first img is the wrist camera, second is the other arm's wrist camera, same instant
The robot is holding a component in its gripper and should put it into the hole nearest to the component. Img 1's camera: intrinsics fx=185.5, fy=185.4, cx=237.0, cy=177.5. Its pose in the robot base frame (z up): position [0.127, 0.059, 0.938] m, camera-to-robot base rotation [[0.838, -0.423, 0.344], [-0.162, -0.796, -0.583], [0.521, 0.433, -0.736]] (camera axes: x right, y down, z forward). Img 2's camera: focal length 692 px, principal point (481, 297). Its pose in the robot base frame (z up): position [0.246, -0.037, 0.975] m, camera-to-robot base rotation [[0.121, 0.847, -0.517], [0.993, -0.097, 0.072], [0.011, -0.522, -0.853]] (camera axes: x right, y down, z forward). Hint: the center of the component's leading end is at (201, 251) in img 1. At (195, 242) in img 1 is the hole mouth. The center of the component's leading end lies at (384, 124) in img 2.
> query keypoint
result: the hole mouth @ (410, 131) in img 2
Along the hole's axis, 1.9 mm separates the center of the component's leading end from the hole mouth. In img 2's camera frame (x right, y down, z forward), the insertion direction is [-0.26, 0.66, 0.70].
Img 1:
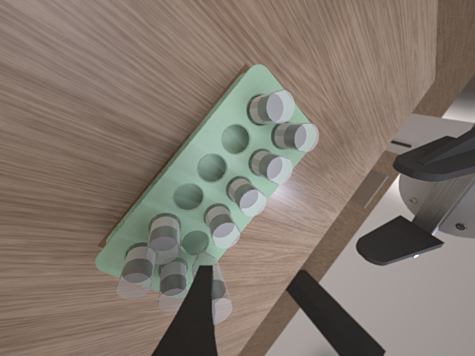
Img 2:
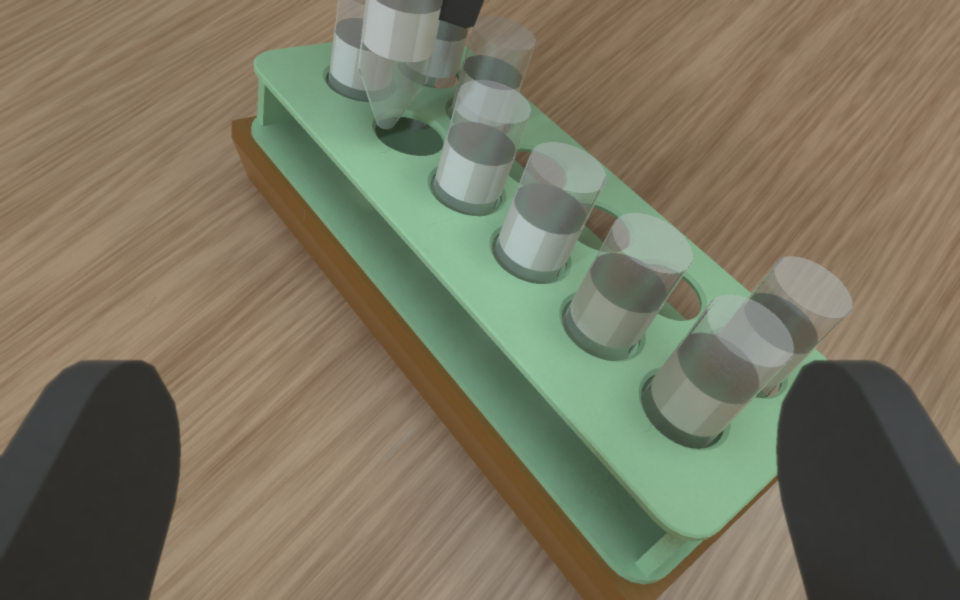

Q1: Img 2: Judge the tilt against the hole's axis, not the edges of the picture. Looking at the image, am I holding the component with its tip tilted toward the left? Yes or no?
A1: No

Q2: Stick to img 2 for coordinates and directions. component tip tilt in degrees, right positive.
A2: 2
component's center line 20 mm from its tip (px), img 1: (207, 275)
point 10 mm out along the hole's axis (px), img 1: (197, 253)
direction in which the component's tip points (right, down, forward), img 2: [-0.23, 0.65, 0.72]
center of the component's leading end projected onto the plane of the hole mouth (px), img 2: (383, 131)

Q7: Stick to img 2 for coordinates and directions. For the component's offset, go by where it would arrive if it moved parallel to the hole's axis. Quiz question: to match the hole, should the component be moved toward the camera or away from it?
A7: Away from it
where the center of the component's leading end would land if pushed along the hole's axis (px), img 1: (200, 249)

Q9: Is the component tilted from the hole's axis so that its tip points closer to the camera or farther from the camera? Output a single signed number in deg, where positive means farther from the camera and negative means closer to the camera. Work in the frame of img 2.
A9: +1

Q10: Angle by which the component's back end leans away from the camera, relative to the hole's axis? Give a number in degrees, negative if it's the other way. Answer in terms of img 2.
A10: -1
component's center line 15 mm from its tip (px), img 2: (394, 65)
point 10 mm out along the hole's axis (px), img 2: (419, 94)
